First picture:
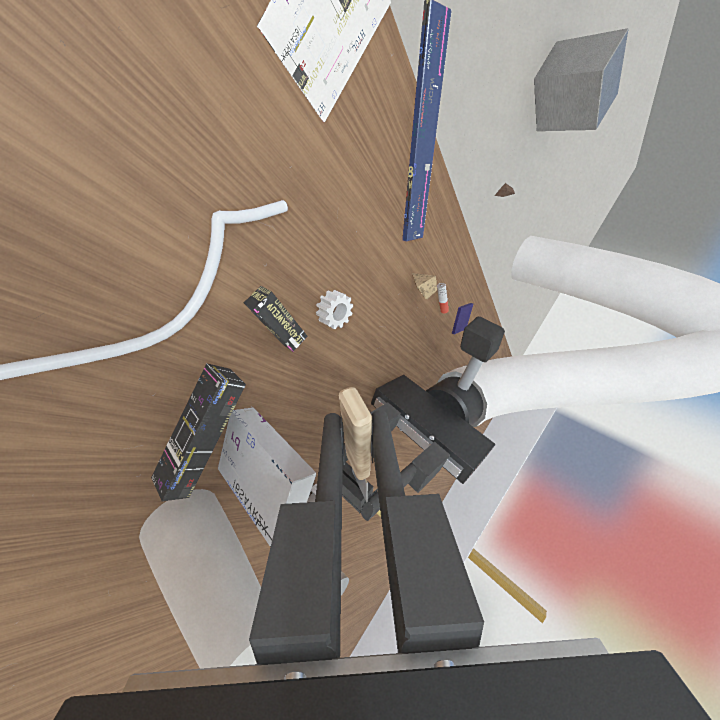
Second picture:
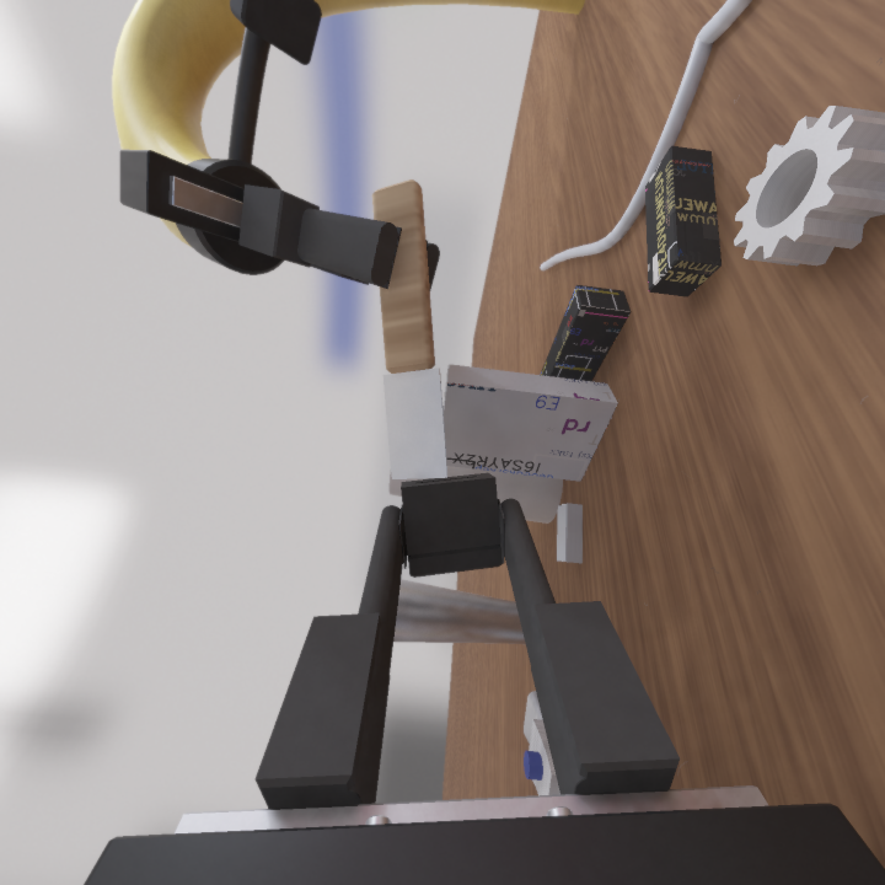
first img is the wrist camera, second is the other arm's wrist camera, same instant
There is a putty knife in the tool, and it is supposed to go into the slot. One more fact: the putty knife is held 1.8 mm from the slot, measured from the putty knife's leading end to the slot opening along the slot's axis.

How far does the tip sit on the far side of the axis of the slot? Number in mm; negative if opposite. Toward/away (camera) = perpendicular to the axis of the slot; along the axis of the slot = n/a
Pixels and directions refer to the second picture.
-0.4
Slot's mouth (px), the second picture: (446, 479)
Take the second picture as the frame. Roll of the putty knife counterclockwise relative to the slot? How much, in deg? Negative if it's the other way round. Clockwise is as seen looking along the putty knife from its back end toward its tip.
-23
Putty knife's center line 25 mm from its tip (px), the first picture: (358, 475)
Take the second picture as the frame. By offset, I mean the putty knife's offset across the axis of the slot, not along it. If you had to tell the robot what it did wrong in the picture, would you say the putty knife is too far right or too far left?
I'd say it's too far left.
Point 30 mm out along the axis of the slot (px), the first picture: (347, 462)
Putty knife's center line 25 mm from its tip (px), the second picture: (414, 421)
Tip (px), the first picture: (359, 486)
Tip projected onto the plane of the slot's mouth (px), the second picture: (419, 482)
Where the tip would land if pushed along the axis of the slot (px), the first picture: (359, 486)
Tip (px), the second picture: (419, 478)
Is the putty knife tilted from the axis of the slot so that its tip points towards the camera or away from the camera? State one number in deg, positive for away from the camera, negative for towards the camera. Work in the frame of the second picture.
-1
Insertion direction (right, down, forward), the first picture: [-0.02, 0.63, 0.78]
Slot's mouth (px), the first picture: (348, 476)
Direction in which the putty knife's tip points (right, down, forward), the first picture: [0.02, 0.63, 0.78]
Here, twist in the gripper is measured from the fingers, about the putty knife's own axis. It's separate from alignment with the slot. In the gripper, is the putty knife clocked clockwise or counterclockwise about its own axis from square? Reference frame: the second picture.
Counterclockwise
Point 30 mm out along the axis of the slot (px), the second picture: (440, 412)
